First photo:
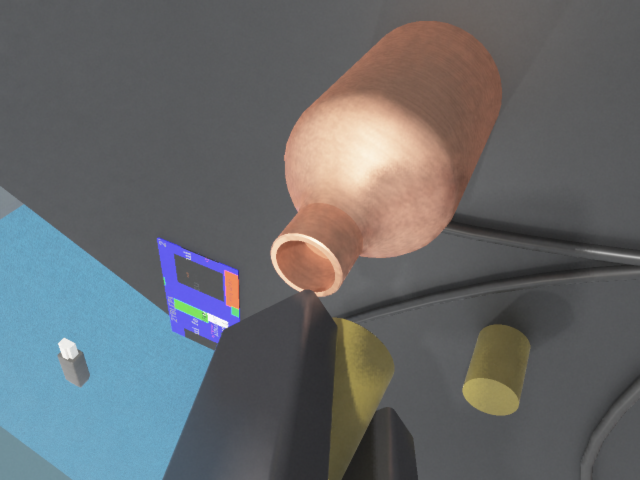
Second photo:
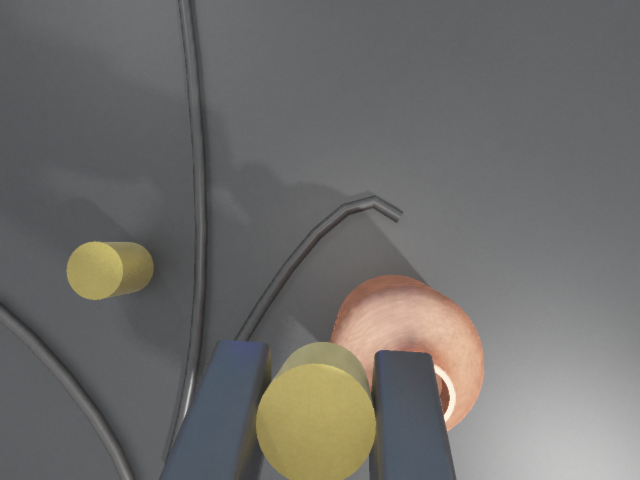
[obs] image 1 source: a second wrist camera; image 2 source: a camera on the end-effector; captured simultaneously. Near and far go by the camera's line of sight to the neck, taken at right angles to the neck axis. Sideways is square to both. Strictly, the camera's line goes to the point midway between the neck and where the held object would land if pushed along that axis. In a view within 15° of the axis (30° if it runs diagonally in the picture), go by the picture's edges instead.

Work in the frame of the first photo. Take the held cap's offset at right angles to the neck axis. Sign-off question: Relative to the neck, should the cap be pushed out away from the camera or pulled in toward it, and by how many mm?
In toward the camera, 14.8 mm
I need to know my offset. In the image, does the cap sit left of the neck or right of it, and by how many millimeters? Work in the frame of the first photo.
Right of it, 18.9 mm
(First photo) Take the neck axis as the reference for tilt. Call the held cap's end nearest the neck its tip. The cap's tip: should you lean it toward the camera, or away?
away
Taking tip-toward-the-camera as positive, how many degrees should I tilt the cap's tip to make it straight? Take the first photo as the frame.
-2 degrees
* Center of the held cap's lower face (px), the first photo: x=350, y=352
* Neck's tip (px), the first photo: x=305, y=267
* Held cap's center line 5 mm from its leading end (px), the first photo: x=341, y=367
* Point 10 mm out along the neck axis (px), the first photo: x=284, y=296
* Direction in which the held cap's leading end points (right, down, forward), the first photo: [0.47, -0.58, 0.67]
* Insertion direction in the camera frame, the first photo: [0.42, -0.58, 0.70]
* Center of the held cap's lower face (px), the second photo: x=322, y=387
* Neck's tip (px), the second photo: x=419, y=397
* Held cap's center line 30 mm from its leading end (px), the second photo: x=316, y=422
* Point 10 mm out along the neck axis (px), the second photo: x=425, y=409
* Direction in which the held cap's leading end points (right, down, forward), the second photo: [0.05, 0.06, 1.00]
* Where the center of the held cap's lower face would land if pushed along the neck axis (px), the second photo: x=323, y=385
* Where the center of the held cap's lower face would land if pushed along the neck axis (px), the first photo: x=354, y=344
